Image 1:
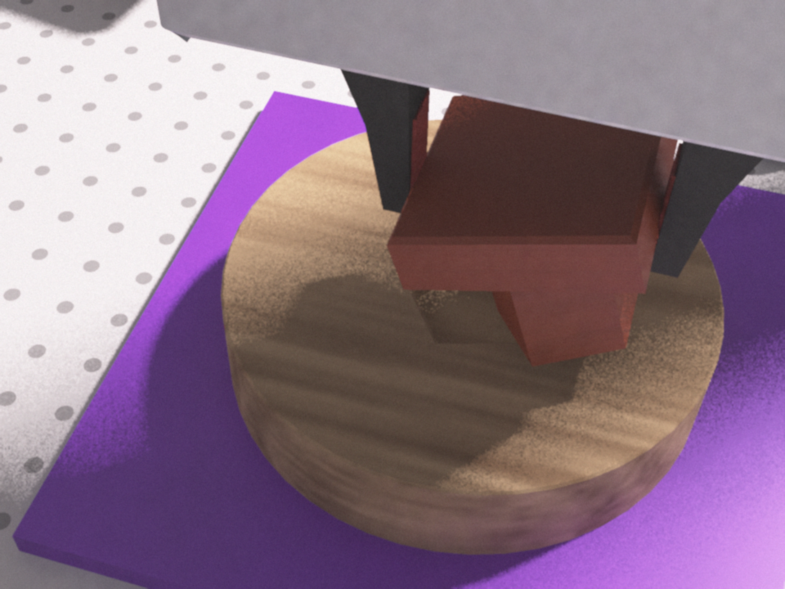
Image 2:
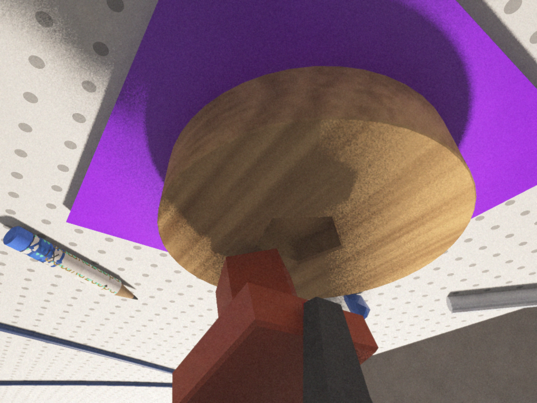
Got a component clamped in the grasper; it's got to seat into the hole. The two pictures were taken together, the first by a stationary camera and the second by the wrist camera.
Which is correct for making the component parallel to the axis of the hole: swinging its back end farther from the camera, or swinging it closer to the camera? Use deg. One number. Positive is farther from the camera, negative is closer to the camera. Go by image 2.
14
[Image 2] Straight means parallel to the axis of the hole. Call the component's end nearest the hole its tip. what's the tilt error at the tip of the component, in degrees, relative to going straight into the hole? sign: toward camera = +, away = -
-14°
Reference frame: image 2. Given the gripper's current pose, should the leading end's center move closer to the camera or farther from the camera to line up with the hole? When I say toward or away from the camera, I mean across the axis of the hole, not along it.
closer
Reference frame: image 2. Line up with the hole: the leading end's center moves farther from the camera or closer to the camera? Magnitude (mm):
11.8 mm closer
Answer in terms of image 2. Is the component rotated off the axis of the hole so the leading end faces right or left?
left
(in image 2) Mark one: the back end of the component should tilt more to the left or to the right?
left
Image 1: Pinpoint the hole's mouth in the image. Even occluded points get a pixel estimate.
(480, 290)
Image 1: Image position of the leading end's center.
(572, 316)
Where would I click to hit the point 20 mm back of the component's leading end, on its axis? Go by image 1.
(554, 245)
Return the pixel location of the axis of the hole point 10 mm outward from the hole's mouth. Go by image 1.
(484, 259)
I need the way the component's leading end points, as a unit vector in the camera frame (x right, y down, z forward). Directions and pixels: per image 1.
[0.28, 0.71, 0.65]
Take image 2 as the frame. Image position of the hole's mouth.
(300, 241)
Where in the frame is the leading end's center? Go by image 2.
(252, 274)
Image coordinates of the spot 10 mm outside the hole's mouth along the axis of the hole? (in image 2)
(302, 265)
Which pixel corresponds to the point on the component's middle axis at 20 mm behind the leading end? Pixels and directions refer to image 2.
(263, 318)
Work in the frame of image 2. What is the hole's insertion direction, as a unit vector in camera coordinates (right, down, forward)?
[-0.02, -0.78, 0.62]
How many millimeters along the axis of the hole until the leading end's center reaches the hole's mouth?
6.6 mm
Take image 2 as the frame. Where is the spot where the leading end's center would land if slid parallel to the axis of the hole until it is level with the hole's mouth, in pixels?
(252, 258)
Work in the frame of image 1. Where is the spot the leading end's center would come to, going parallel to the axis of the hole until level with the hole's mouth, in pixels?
(567, 337)
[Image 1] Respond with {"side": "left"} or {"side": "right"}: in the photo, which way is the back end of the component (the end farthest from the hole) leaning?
{"side": "left"}
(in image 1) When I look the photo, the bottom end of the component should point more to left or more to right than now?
left
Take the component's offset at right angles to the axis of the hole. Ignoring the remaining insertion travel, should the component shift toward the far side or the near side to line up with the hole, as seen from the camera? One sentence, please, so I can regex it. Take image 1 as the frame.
It should shift toward the far side.
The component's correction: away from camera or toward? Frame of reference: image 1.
Away from the camera.
